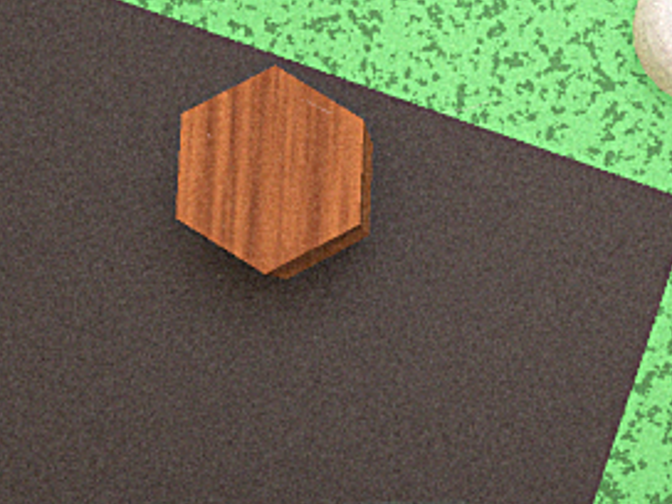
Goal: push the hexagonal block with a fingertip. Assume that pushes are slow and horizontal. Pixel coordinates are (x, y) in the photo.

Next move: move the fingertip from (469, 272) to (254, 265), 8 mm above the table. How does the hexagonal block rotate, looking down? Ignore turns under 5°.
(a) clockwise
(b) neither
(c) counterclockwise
a
